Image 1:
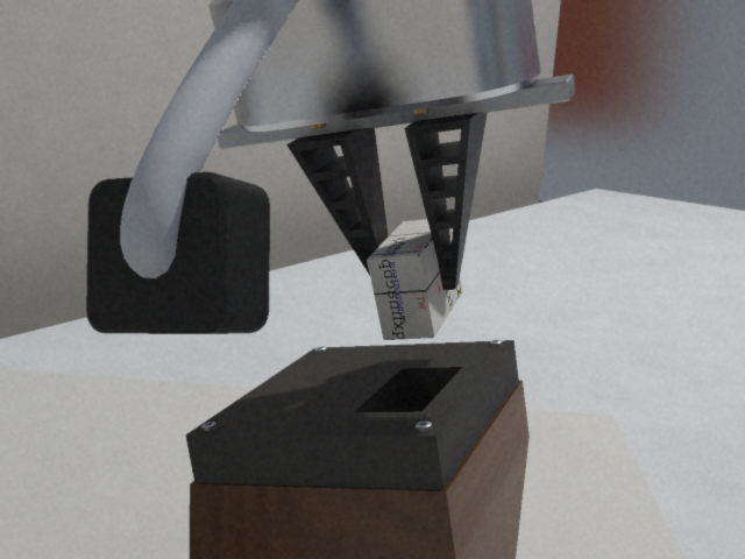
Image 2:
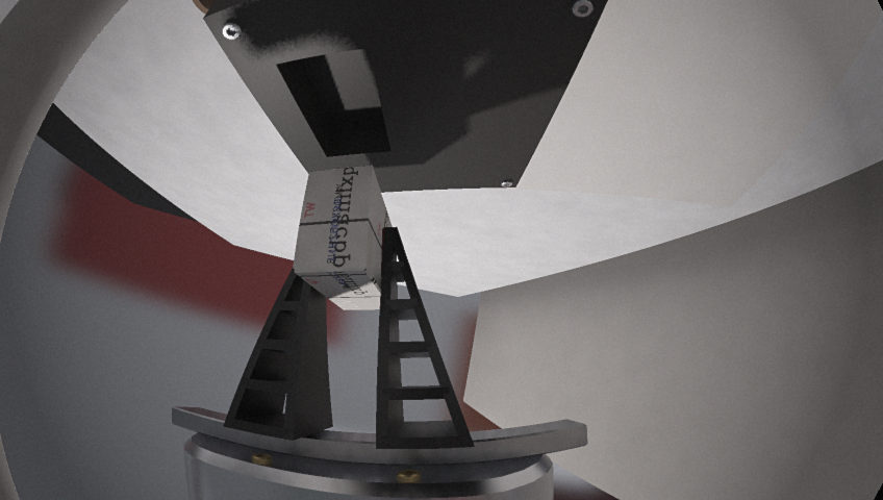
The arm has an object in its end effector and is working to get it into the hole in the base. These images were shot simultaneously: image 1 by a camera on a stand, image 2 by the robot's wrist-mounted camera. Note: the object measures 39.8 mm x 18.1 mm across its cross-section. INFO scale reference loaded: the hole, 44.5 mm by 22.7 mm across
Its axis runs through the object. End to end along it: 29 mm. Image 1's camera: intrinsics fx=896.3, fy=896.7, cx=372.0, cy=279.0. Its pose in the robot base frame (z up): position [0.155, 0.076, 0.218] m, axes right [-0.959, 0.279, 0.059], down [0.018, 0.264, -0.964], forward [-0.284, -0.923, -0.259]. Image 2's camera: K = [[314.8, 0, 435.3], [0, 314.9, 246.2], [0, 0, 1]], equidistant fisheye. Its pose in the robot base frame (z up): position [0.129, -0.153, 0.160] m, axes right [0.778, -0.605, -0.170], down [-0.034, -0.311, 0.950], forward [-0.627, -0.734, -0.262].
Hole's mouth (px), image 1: [411, 388]
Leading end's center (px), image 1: [425, 315]
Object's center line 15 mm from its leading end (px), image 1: [417, 276]
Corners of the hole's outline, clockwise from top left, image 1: [353, 412], [402, 368], [462, 366], [421, 411]
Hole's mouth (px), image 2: [342, 113]
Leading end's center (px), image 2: [357, 205]
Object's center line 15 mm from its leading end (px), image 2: [354, 248]
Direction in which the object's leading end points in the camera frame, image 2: [-0.04, -0.91, 0.41]
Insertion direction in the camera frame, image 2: [-0.05, -0.96, 0.27]
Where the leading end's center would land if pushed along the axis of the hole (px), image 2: [360, 156]
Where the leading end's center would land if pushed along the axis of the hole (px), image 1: [432, 366]

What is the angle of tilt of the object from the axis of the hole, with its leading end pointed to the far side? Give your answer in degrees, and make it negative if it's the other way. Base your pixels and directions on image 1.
+8

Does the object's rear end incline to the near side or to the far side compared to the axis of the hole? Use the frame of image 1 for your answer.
Near side

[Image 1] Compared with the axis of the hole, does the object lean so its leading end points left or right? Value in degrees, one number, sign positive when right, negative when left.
+3

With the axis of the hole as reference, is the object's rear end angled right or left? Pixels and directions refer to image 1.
Left

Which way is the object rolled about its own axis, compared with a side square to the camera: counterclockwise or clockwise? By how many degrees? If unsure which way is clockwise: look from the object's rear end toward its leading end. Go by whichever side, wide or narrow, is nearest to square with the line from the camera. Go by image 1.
20° clockwise

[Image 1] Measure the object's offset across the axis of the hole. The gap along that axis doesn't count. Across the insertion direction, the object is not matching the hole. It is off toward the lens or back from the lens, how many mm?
Back from the lens, 22.1 mm.

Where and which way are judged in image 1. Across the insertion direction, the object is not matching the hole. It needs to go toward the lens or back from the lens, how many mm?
Toward the lens, 22.1 mm.

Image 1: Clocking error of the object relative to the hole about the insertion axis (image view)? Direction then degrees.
CCW 2 deg

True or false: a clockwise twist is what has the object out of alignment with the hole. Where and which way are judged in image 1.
False

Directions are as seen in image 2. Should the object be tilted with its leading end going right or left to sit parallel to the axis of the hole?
Left
